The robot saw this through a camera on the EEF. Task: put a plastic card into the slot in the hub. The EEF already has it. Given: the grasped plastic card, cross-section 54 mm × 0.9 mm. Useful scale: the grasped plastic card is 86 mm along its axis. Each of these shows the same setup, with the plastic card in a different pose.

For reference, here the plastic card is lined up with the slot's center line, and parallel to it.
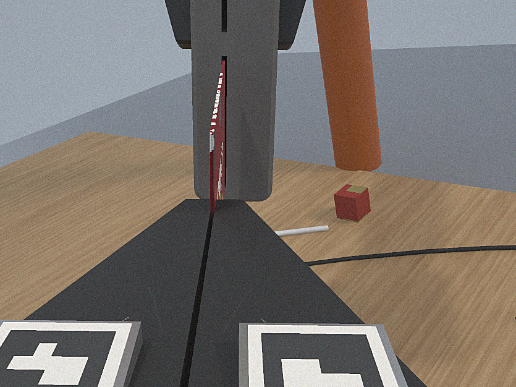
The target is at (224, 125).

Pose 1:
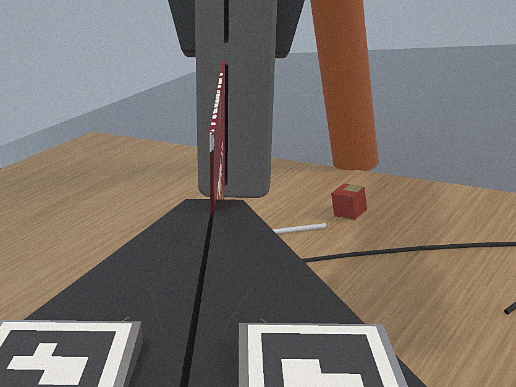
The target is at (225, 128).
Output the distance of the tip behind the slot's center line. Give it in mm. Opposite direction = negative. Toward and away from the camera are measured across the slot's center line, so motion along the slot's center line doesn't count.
-6.1

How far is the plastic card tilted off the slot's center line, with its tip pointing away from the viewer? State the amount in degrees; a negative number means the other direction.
0

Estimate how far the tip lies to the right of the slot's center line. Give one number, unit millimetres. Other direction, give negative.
-0.8
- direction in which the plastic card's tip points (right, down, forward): [0.00, -0.36, 0.93]

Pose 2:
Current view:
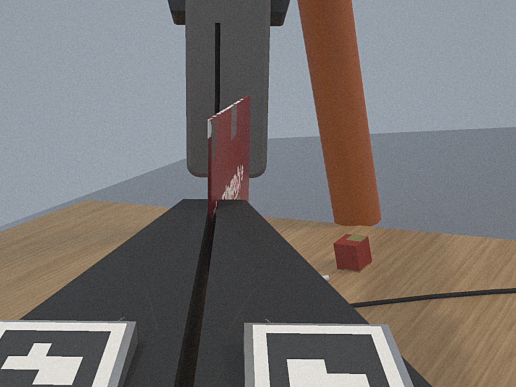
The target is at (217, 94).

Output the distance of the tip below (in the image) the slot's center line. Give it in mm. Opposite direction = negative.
26.5

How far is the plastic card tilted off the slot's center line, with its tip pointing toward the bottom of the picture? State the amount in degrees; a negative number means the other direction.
0

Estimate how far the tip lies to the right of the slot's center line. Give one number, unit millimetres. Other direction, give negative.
12.1
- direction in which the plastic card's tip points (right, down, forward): [0.12, -0.19, 0.97]

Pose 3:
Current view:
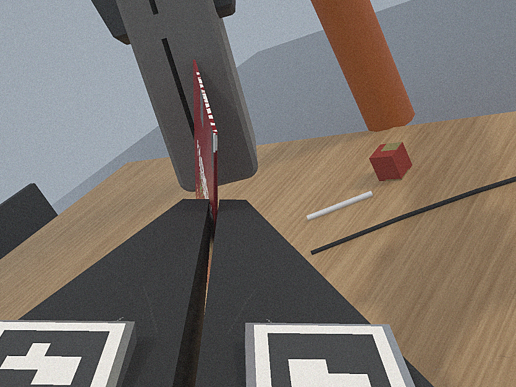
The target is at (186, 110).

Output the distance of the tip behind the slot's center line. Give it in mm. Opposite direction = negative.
6.5

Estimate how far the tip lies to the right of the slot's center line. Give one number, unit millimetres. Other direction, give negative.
5.3
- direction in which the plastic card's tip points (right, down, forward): [-0.13, -0.37, 0.92]
